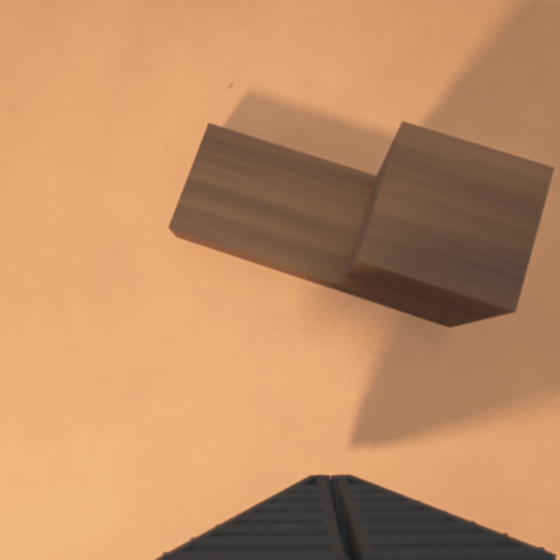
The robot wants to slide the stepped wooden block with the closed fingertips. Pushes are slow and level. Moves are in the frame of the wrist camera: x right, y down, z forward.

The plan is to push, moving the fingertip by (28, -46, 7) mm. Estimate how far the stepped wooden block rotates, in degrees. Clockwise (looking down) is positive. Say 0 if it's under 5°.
-13
